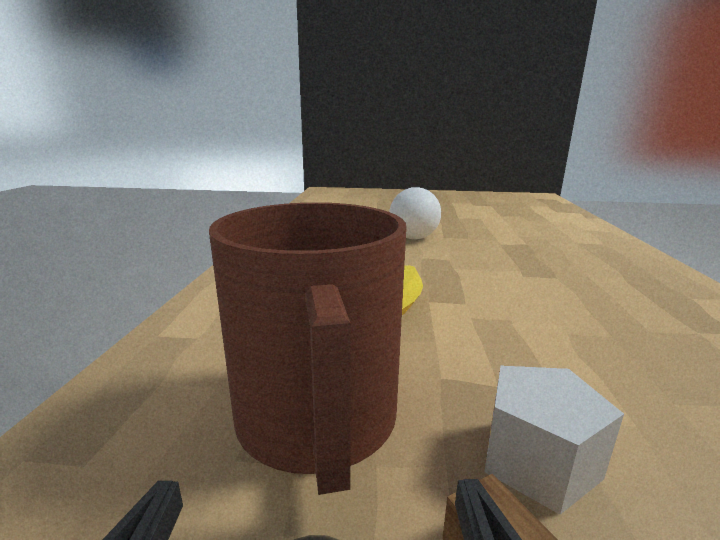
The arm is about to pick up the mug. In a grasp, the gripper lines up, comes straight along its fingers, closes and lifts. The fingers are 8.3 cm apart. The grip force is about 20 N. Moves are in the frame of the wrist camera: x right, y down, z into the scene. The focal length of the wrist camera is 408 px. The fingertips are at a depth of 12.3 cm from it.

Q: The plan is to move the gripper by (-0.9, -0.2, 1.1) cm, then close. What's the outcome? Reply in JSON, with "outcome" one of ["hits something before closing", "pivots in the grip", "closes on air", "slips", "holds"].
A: {"outcome": "closes on air"}
